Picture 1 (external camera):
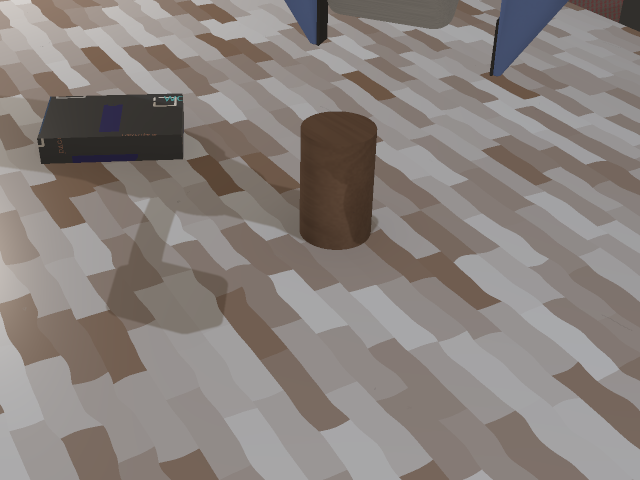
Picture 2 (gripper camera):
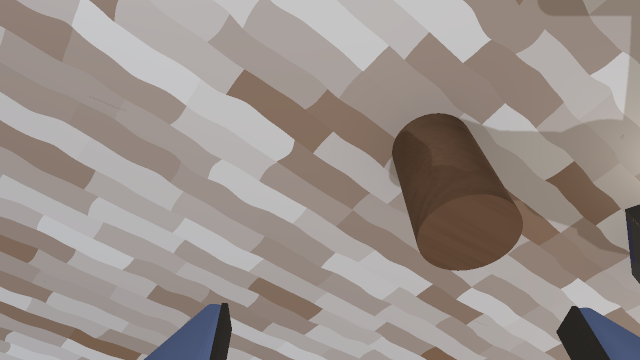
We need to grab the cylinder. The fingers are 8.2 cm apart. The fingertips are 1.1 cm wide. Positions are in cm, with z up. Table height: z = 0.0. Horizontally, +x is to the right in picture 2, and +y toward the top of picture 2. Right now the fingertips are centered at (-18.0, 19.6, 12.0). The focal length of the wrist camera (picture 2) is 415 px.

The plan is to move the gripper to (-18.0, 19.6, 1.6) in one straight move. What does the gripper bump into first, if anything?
The cylinder

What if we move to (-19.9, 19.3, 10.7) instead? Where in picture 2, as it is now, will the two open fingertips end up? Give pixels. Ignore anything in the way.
(169, 283) and (468, 287)

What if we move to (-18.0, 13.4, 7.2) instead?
(267, 310) and (459, 312)
